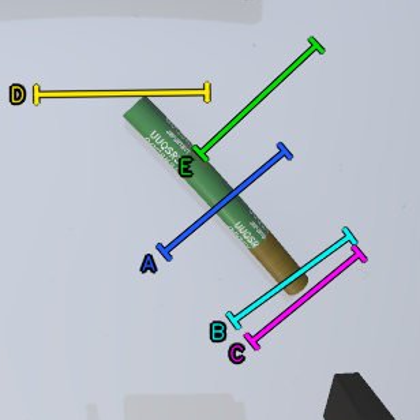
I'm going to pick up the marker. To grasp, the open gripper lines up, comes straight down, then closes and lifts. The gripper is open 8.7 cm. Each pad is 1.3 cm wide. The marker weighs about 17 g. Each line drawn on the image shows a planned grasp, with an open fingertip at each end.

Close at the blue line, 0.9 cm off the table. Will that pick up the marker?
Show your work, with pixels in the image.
Open fingertips: (164, 252) and (284, 151)
Way in: clear.
The fingers overlap it by 0.8 cm from their tips.
Width at the pads: 1.5 cm
Once gripped, the pads press on it about 5° from head-on.
Weight: about 17 g
Center of mass: (224, 200), 0.0 cm horizontally from the middle of where it's gripped
The pads can hold that.
Answer: Yes
